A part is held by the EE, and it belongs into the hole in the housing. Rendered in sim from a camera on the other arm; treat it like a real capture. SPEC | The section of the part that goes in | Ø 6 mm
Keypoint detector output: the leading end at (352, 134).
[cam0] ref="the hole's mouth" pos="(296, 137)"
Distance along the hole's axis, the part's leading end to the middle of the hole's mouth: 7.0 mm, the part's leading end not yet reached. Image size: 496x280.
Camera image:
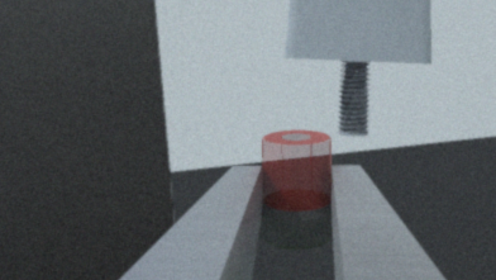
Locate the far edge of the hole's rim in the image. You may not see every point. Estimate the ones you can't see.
(297, 133)

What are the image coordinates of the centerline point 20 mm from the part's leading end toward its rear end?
(357, 27)

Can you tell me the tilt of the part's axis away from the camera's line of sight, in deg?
82 degrees

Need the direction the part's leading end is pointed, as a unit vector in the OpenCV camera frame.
[-0.04, 1.00, 0.02]

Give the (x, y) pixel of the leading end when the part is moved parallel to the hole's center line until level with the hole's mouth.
(352, 170)

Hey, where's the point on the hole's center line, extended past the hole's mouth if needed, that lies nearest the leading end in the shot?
(296, 107)

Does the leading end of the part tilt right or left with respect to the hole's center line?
Left

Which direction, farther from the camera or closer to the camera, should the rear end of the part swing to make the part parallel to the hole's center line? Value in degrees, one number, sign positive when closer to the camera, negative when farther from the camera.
4

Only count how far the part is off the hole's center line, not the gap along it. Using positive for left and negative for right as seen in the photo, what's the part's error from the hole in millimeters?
-11.7 mm

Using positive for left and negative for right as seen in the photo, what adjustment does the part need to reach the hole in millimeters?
+11.7 mm

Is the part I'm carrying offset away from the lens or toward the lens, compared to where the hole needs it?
It's offset toward the lens.

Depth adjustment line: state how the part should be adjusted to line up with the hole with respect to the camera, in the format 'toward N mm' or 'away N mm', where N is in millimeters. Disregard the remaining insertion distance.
away 28.1 mm

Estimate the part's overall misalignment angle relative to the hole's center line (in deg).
5 degrees
